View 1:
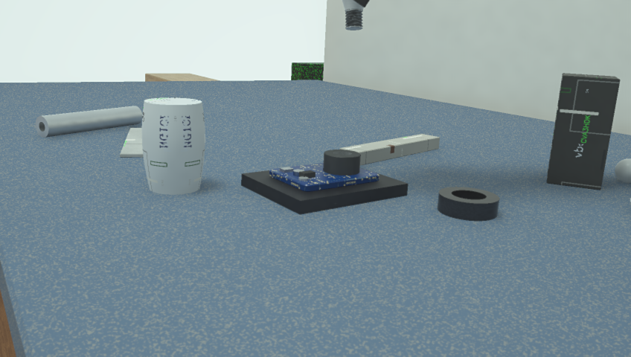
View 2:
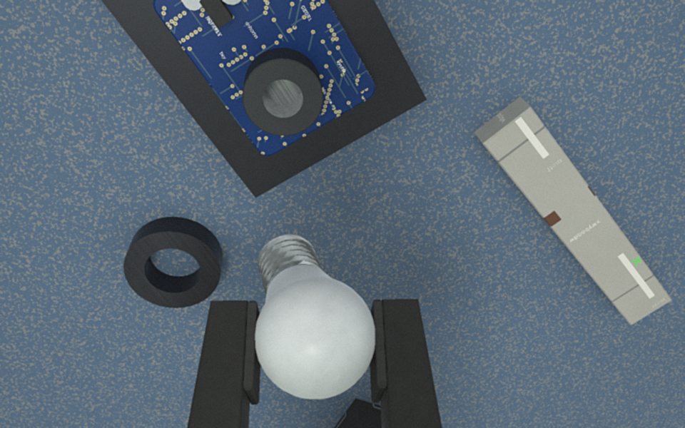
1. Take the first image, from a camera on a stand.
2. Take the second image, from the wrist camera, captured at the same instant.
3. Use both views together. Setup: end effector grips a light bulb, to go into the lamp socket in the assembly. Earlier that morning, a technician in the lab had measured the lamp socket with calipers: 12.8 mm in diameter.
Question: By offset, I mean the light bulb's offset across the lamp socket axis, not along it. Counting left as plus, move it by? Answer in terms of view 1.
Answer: 3.0 mm
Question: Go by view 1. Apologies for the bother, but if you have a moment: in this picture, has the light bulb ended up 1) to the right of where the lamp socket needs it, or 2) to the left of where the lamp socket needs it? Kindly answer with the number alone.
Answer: 1
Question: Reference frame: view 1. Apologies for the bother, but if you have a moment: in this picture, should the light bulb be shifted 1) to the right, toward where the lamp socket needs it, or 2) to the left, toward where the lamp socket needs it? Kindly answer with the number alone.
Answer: 2
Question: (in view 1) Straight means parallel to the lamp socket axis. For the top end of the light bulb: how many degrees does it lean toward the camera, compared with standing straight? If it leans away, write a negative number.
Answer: -10°
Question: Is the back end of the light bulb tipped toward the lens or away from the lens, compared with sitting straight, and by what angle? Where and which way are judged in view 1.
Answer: Away from the lens, 10°
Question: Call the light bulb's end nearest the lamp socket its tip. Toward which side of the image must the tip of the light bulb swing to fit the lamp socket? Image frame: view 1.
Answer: Left
